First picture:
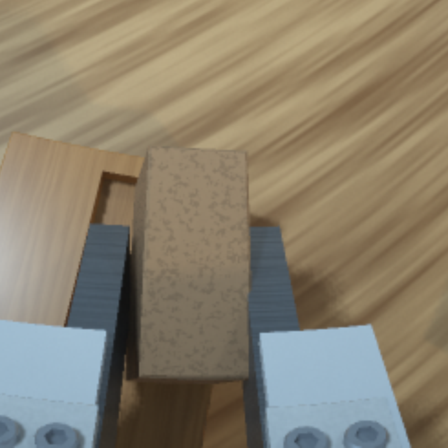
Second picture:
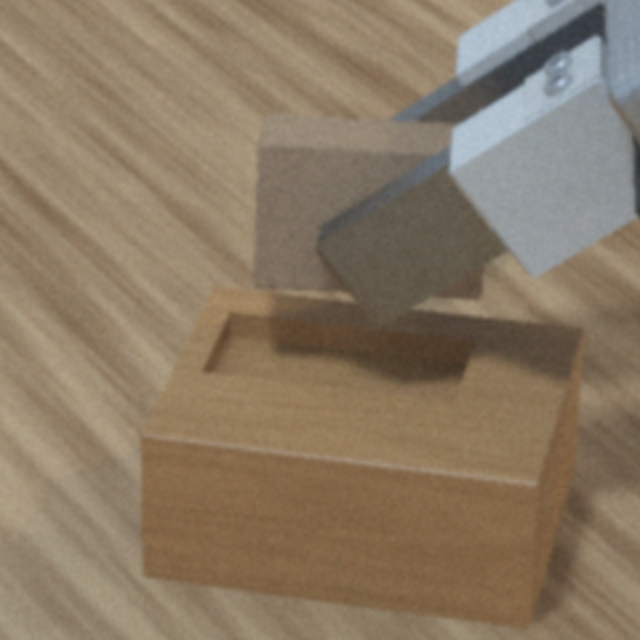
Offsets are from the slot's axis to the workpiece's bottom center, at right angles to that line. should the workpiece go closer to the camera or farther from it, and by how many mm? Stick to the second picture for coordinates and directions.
closer to the camera, 10.0 mm
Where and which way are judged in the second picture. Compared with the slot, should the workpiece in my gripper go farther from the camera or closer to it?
It should go closer to the camera.
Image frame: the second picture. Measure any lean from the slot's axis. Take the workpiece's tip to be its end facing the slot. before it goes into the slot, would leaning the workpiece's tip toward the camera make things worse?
yes
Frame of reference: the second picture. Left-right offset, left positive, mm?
-5.5 mm
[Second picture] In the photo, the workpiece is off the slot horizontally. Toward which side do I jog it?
The left side
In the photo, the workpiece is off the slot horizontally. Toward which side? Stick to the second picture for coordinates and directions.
The right side
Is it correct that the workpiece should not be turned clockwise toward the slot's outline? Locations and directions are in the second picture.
No
